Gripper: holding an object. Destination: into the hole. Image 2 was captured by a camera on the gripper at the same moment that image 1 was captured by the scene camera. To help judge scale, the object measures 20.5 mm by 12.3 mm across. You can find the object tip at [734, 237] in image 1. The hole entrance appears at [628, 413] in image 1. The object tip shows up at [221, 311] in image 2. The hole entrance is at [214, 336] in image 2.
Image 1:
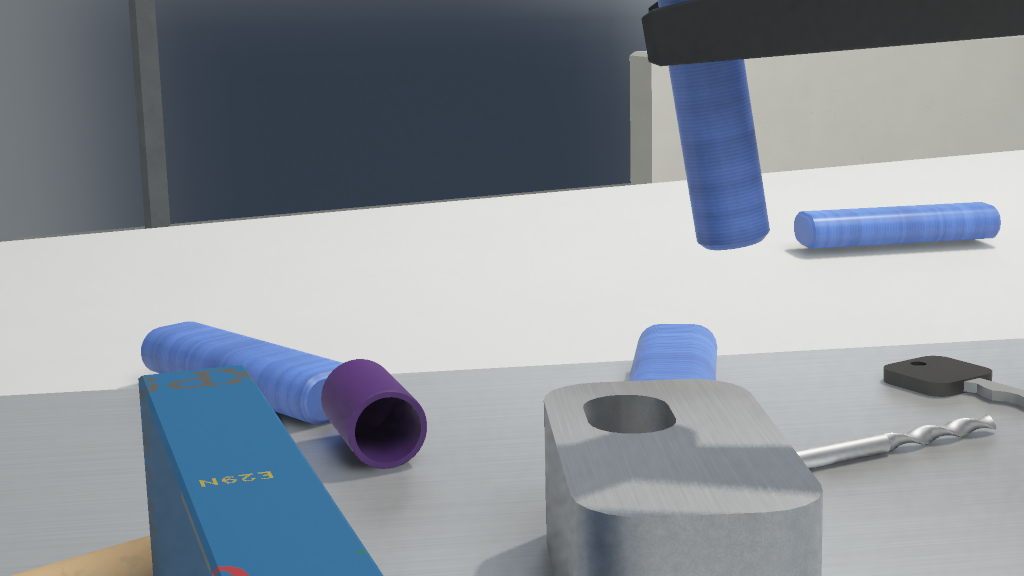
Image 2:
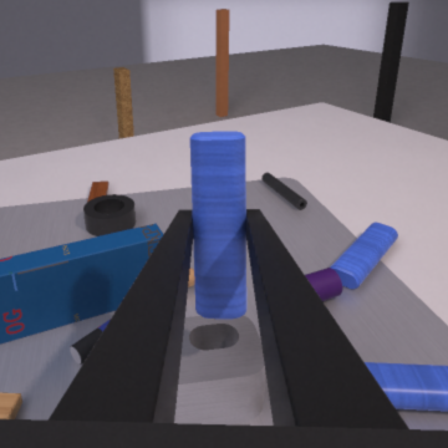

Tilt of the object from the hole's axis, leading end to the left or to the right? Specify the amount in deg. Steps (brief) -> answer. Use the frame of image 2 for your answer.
Leading end at [221, 311]
50 mm back along its center line: [218, 192]
If it were straight, that would be at [222, 201]
The difference has a component of 3.7 px to the left
At about 2.72 px/mm, that's 3.7 / 2.72 = 1.4 mm
Its upper end leans asin(1.4 / 50) = 2° that way, so its leading end points to the right
Final answer: Right, 2°
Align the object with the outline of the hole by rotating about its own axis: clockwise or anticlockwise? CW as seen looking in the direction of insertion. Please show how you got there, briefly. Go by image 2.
Across its leading end, its midline runs from [198, 311] to [243, 311]
Matched to the hole, that would run from [199, 313] to [242, 309]
So it's rolled about 11° clockwise
Final answer: Anticlockwise
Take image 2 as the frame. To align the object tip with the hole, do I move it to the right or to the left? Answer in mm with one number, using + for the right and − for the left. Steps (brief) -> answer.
Leading end at [221, 311], hole at [214, 336]
Gap along the axis ≈ 30.6 mm
Pushed straight in, it lands at [220, 368]
Its miss has a component of 6.7 px to the right
Scale that way ≈ 2.24 px/mm
Offset = 6.7 / 2.24 = 3.0 mm
Final answer: -3.0
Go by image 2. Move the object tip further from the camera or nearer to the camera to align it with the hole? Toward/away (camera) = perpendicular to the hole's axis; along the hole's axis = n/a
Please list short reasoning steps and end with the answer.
Image 2: leading end at [221, 311], hole at [214, 336]
Image 1: leading end at [734, 237], hole at [628, 413]
Let g be the gap along the axis, d the offset away from image 2's camera, and s the offset to the right in image 2
s ≈ 3.0 mm
In image 2 it looks 9.2 mm out along the axis: 0.71 g + 0.7 d - 0.01 s = 9.2
In image 1 it looks 18.1 mm across the axis (right is positive): -1.0 d + 0.07 s = 18.1
Solving: g = 30.6 mm, d = -17.9 mm
Final answer: Further
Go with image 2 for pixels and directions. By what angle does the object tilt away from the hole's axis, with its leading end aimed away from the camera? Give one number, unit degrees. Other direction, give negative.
-9
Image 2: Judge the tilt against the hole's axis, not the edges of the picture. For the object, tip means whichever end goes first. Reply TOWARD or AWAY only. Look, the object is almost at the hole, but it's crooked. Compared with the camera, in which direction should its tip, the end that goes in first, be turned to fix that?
AWAY
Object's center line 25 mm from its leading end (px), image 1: [711, 93]
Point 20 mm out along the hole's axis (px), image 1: [627, 301]
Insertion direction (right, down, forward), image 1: [0.02, 0.98, 0.20]
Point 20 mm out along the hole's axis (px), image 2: [214, 301]
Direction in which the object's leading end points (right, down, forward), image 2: [0.03, 0.98, 0.21]
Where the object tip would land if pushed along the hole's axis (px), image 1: [733, 410]
